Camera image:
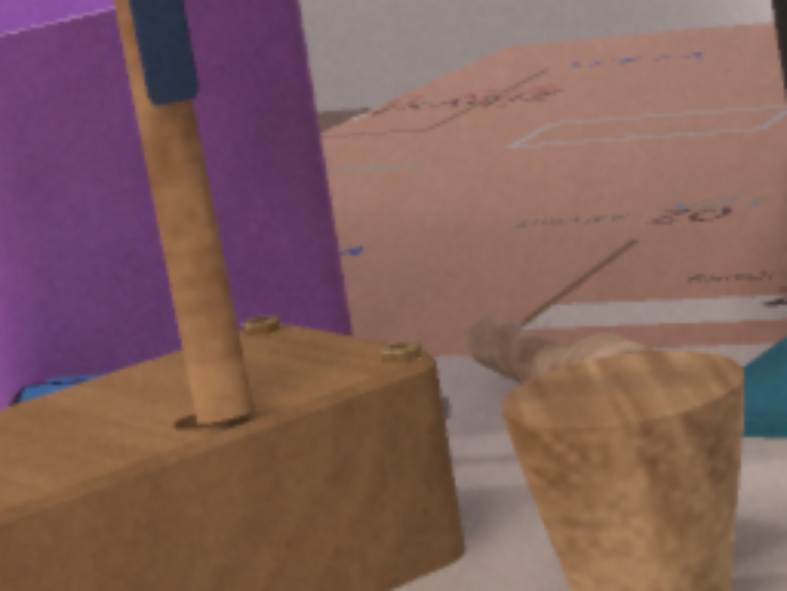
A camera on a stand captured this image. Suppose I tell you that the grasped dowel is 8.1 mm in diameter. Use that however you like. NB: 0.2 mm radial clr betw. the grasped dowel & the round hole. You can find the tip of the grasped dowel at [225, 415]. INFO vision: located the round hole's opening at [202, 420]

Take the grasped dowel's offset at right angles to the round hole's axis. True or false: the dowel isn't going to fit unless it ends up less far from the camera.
False
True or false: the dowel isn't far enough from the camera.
True
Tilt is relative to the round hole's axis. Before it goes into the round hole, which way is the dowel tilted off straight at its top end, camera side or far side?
Far side
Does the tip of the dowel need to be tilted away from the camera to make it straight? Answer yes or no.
yes
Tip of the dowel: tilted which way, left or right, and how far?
1.8° to the right
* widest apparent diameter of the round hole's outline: 60 px
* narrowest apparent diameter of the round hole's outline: 16 px
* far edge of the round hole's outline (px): [201, 412]
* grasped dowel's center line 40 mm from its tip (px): [170, 136]
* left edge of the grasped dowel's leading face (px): [197, 422]
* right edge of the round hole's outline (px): [232, 414]
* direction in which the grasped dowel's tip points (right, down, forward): [0.20, 0.98, -0.04]
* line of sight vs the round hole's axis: 74.8°
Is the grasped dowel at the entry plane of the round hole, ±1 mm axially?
yes
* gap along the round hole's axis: 1 mm
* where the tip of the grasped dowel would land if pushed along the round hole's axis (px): [226, 420]
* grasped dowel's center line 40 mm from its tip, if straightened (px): [180, 137]
